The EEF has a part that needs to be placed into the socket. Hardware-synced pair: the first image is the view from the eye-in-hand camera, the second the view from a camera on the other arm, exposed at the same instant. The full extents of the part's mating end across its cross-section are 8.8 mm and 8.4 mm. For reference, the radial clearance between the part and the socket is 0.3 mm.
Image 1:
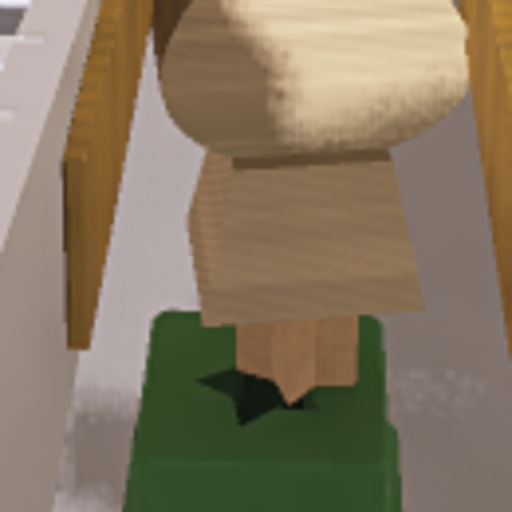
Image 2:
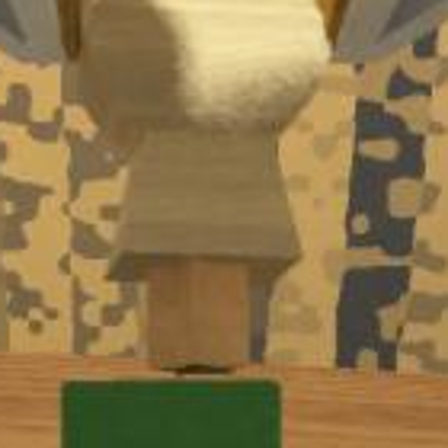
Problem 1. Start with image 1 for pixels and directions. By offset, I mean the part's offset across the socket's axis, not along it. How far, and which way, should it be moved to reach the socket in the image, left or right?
2.5 mm left
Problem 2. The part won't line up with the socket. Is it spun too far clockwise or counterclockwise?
It's spun 9° too far counterclockwise.
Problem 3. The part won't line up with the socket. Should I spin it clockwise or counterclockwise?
Spin it 9° clockwise.
